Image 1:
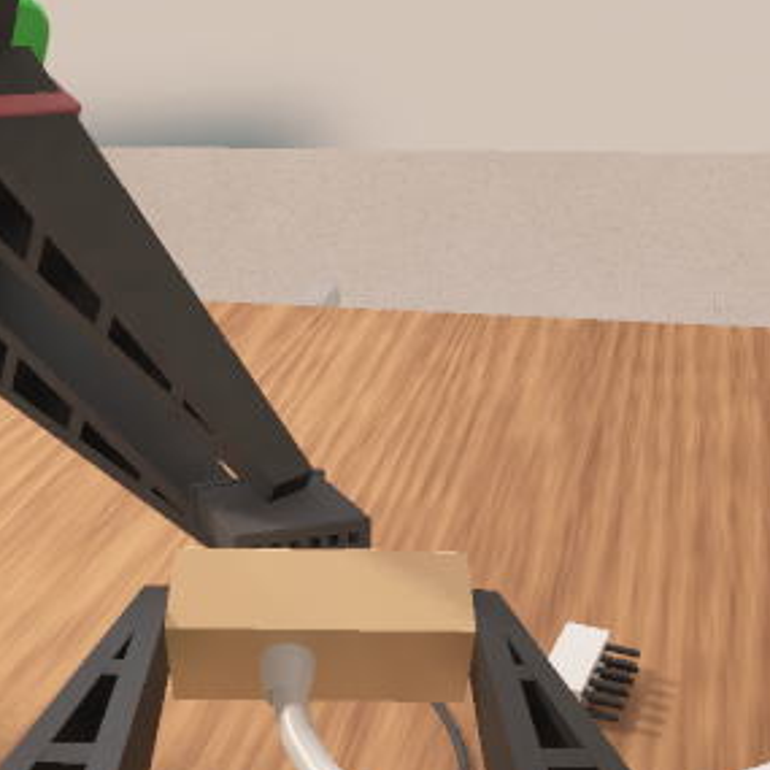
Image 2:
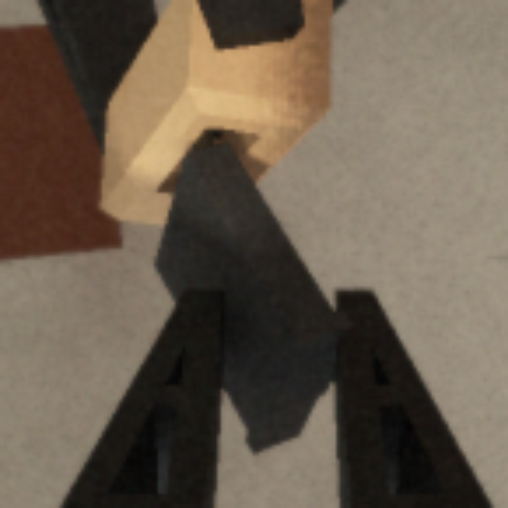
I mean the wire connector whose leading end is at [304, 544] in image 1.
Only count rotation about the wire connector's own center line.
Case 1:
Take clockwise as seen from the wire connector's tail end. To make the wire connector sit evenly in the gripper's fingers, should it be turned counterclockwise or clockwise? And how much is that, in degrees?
14° counterclockwise

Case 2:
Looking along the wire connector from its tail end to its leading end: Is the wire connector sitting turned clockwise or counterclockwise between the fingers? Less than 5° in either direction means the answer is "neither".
clockwise

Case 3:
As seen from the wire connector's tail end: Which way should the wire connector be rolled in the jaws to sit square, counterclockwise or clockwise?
counterclockwise

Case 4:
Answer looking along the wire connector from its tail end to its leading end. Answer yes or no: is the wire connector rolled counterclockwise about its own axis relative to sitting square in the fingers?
no
